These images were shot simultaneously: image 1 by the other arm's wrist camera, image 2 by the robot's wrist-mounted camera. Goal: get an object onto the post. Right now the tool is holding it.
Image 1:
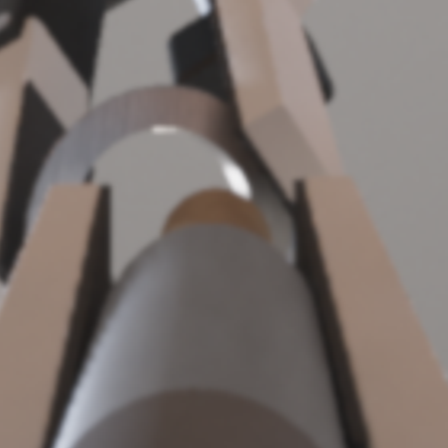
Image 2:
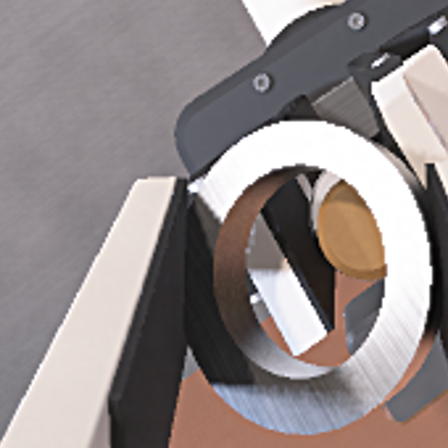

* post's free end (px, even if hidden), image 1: (216, 245)
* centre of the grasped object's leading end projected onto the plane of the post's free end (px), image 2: (326, 258)
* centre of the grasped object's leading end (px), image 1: (162, 227)
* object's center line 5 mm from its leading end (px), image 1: (158, 224)

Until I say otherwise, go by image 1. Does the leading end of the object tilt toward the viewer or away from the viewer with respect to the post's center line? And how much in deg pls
toward, 14°

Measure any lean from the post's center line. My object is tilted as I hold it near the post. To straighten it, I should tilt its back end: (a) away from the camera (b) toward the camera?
b
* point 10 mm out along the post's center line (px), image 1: (217, 218)
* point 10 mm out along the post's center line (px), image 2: (362, 232)
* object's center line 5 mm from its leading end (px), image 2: (310, 263)
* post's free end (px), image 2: (364, 226)
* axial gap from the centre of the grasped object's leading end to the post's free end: 0.0045 m
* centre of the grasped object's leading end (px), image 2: (323, 263)
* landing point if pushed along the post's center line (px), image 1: (159, 239)

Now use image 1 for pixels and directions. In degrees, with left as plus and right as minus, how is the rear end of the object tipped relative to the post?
+8°

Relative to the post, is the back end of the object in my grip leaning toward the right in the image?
No

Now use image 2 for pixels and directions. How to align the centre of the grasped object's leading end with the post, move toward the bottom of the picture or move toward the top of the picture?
up

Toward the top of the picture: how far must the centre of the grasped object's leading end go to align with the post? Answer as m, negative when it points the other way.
0.0040
